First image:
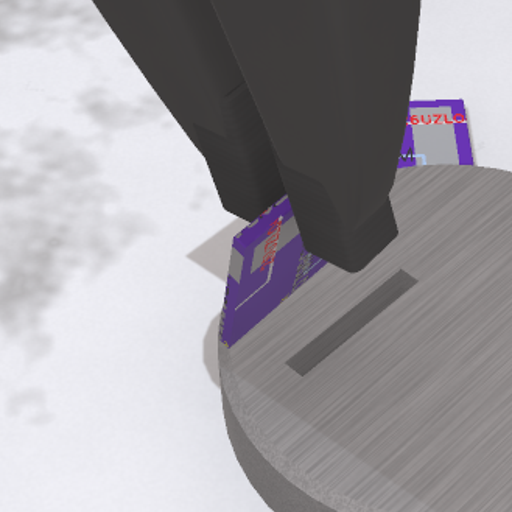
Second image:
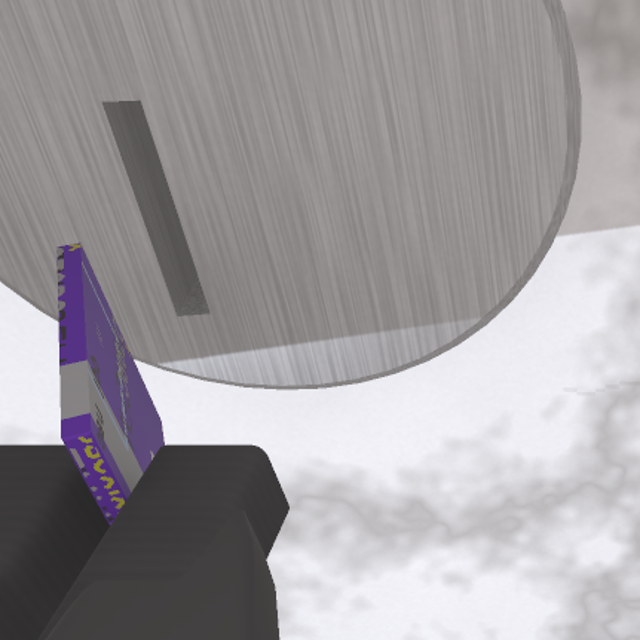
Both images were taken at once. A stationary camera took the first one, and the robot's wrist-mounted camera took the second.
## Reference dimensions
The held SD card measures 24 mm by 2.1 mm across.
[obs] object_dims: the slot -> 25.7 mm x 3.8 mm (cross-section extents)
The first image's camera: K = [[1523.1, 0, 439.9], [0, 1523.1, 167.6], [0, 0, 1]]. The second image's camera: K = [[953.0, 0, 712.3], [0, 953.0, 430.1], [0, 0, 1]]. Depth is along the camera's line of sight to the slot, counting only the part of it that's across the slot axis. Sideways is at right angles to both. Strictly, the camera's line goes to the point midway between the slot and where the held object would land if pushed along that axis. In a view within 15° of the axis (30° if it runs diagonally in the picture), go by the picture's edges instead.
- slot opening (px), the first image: (353, 321)
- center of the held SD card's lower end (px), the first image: (283, 292)
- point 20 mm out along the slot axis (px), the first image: (354, 232)
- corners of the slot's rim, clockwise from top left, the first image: (284, 362), (401, 268), (418, 281), (302, 376)
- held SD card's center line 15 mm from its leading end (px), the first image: (293, 245)
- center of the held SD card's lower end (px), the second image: (113, 339)
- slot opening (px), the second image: (160, 215)
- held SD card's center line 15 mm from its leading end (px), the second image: (120, 421)
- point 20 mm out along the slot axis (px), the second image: (107, 298)
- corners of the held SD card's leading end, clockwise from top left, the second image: (56, 245), (80, 241), (161, 419), (141, 424)
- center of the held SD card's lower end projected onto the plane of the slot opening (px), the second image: (139, 294)
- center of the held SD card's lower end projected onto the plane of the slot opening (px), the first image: (285, 338)

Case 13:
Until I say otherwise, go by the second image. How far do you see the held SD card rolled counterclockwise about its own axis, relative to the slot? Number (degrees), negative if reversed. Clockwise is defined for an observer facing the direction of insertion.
0.8

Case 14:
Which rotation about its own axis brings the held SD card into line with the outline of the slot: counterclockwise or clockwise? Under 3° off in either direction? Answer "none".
none

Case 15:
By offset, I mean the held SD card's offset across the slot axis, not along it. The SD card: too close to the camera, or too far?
Too far

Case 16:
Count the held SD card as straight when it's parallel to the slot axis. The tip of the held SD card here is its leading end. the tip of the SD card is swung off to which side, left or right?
left

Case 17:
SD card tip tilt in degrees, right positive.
-15.6
